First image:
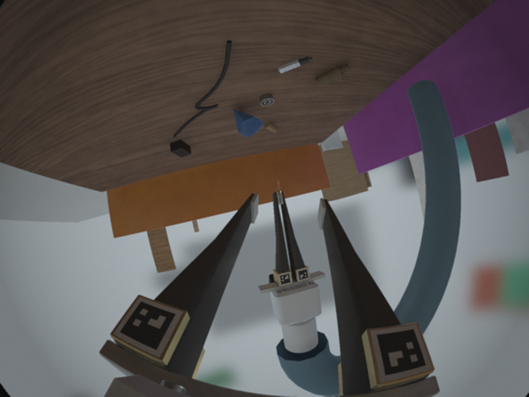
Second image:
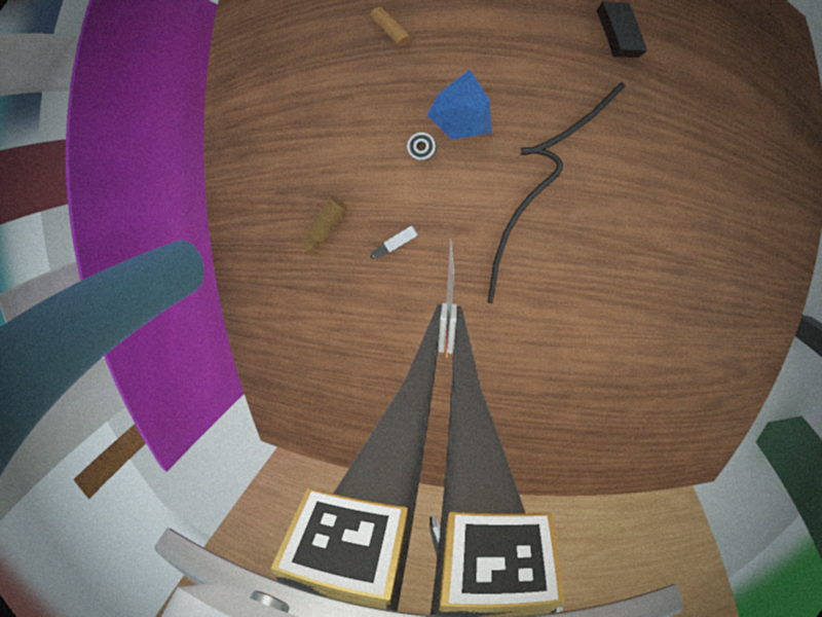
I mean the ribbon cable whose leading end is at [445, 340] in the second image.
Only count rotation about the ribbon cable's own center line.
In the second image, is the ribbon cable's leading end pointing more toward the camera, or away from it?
Away
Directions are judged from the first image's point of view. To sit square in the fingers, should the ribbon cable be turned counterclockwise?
Yes
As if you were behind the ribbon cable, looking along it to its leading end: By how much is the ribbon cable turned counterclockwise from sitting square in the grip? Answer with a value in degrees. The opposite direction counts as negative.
6
